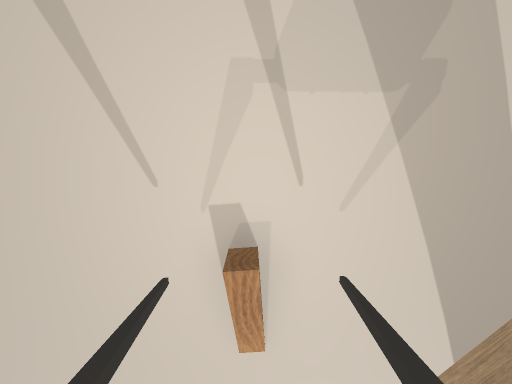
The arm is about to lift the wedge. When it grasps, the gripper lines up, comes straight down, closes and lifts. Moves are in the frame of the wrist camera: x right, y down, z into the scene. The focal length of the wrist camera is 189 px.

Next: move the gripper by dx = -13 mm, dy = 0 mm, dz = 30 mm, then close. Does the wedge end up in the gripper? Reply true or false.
true

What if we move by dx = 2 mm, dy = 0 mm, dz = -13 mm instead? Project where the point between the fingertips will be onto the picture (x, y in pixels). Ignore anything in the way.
(257, 290)

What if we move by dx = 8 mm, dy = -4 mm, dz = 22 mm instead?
(265, 260)
